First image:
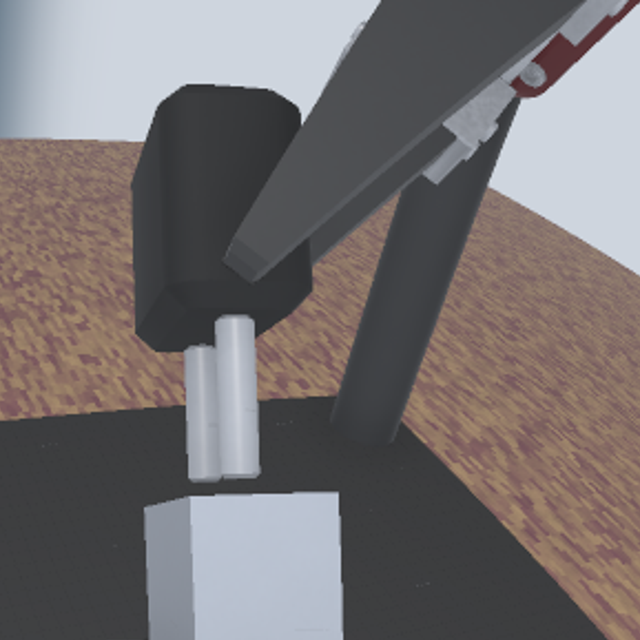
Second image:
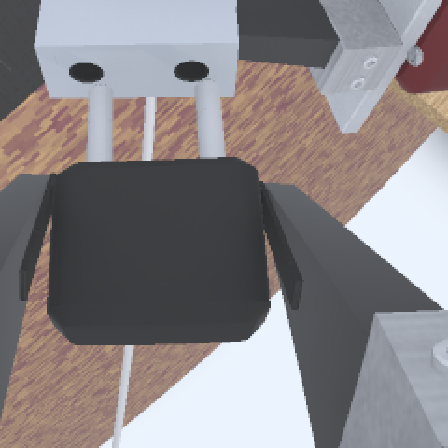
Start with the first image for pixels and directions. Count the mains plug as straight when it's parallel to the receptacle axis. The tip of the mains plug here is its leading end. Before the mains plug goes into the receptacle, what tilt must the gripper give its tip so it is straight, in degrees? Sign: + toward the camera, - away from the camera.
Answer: +2°

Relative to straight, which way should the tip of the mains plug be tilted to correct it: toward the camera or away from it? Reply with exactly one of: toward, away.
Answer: toward

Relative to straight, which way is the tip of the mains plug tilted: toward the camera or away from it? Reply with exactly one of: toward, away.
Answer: away

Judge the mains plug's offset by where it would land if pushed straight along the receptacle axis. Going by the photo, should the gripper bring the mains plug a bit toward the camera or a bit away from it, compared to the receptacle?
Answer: A bit away from the camera, 3.0 mm.

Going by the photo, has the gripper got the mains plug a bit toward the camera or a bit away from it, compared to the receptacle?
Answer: A bit toward the camera, 3.0 mm.

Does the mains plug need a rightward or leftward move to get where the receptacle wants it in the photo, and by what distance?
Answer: Rightward, 0.7 mm
